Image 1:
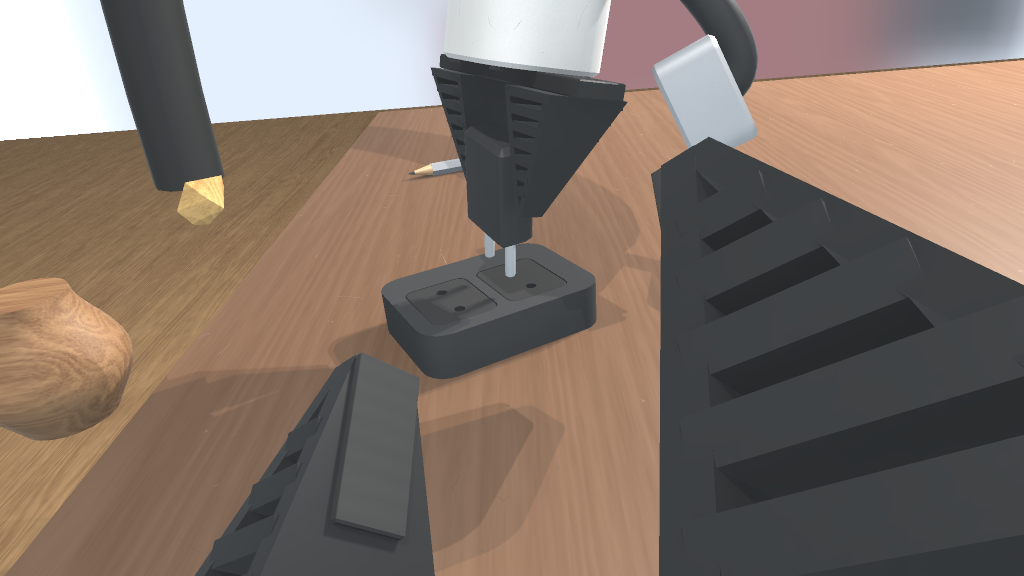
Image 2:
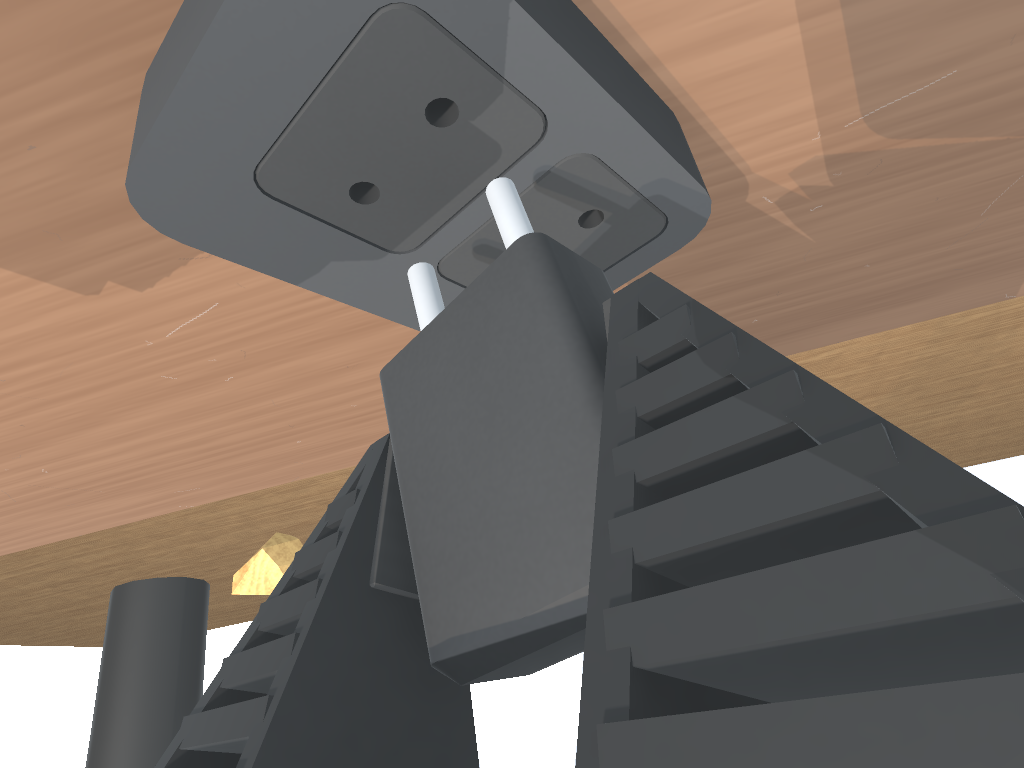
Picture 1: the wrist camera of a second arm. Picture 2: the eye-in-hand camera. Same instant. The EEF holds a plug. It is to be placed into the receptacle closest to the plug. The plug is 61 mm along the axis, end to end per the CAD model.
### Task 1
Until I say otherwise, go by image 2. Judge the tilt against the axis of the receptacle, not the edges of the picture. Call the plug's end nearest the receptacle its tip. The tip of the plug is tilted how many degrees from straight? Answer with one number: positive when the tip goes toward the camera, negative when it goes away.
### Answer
-6°
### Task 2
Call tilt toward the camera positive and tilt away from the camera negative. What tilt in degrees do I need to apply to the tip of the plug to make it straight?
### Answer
+6°
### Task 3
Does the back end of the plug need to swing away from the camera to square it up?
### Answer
Yes
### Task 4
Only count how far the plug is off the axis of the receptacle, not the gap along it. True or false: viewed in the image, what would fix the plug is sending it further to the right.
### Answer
False
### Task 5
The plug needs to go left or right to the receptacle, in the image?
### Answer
Left
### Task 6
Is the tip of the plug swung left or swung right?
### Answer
It's swung left.
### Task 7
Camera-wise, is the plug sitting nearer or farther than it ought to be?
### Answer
farther
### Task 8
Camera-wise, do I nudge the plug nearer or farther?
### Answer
nearer
